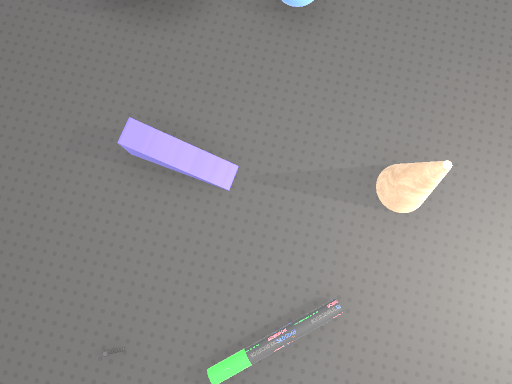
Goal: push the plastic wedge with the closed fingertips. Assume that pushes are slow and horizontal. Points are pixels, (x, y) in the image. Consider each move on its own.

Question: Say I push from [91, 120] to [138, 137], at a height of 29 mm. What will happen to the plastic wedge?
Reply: It slides along with almost no turn.

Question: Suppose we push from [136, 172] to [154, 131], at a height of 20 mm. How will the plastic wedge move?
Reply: It slides, and turns clockwise by about 35° (seen from above).

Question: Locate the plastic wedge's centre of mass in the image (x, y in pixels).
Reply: [167, 151]
